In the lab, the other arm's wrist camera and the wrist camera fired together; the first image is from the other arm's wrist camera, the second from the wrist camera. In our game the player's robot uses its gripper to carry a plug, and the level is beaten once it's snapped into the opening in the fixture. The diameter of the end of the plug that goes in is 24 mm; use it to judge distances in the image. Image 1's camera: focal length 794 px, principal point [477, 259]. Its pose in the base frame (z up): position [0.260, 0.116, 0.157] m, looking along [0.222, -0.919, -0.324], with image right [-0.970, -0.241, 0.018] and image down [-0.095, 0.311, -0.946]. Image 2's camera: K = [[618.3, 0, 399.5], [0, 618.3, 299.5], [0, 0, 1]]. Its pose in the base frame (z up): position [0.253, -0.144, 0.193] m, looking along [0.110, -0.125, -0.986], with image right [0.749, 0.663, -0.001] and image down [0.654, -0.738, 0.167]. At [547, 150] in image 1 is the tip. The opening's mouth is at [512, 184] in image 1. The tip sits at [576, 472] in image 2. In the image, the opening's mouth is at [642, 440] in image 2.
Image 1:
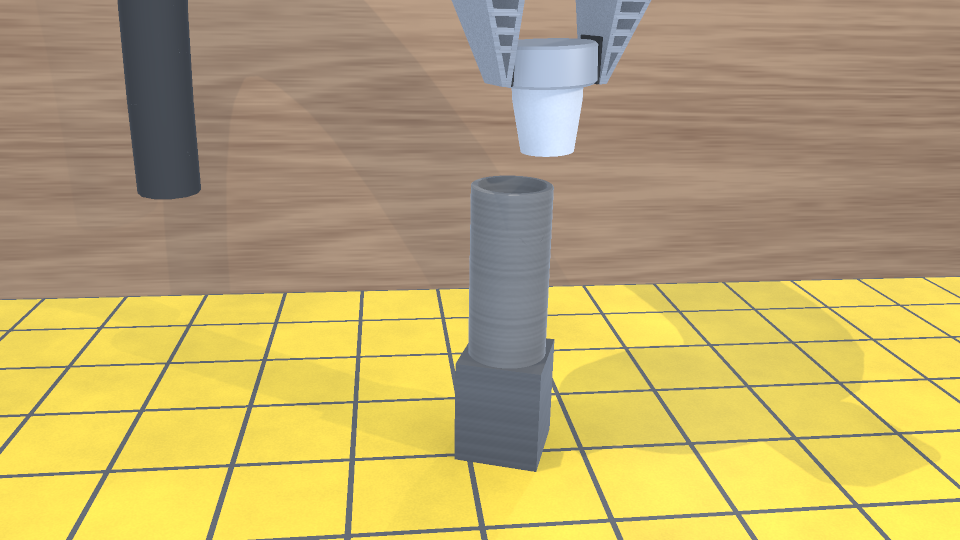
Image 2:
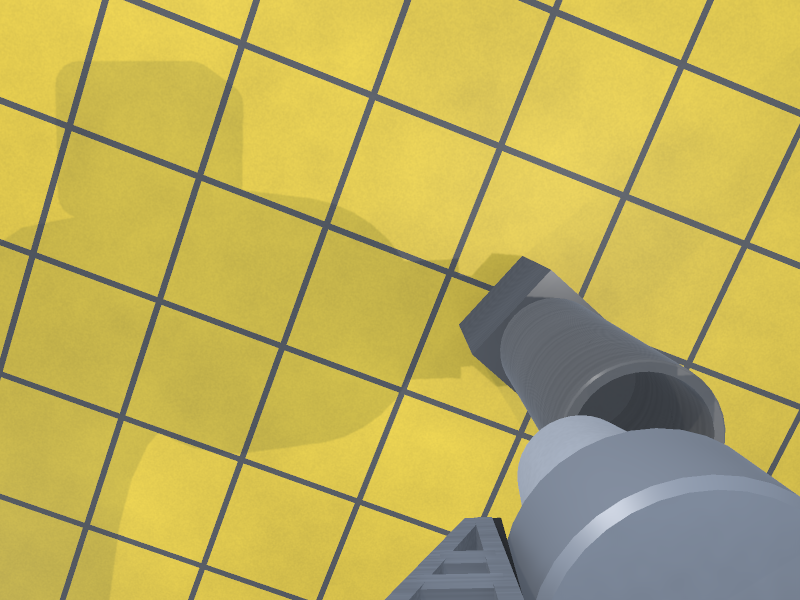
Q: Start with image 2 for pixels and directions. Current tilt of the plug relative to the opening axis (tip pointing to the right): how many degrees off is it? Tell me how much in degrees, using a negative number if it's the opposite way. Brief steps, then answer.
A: Tip at [576, 472]
20 mm back along its center line: [630, 545]
If it were straight, that would be at [622, 544]
The difference has a component of 7.9 px to the right
At about 8.14 px/mm, that's 7.9 / 8.14 = 1.0 mm
Its back end leans asin(1.0 / 20) = 3° that way, so its tip points to the left
Answer: -3
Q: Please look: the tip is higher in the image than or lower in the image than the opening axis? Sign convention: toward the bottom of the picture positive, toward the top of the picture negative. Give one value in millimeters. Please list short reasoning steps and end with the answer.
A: Tip at [576, 472], opening at [642, 440]
Gap along the axis ≈ 10.6 mm
Pushed straight in, it lands at [559, 445]
Its miss has a component of 4.6 px toward the bottom of the picture
Scale that way ≈ 5.53 px/mm
Offset = 4.6 / 5.53 = 0.8 mm
Answer: +0.8
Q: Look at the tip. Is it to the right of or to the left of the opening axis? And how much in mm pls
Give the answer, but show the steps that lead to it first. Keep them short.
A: Tip at [576, 472], opening at [642, 440]
Gap along the axis ≈ 10.6 mm
Pushed straight in, it lands at [559, 445]
Its miss has a component of 82.7 px to the left
Scale that way ≈ 5.83 px/mm
Offset = 82.7 / 5.83 = 14.2 mm
Answer: left, 14.2 mm
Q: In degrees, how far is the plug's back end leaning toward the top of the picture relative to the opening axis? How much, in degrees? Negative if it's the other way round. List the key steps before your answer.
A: Tip at [576, 472]
20 mm back along its center line: [630, 545]
If it were straight, that would be at [622, 544]
The difference has a component of 0.5 px toward the bottom of the picture
At about 7.5 px/mm, that's 0.5 / 7.5 = 0.1 mm
Its back end leans asin(0.1 / 20) = 0° that way
Answer: 0
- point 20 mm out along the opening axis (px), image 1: [514, 126]
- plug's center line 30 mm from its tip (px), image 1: [547, 63]
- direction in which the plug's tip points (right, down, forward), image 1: [0.03, 0.94, 0.34]
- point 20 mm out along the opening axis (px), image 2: [697, 497]
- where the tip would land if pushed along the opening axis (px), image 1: [545, 180]
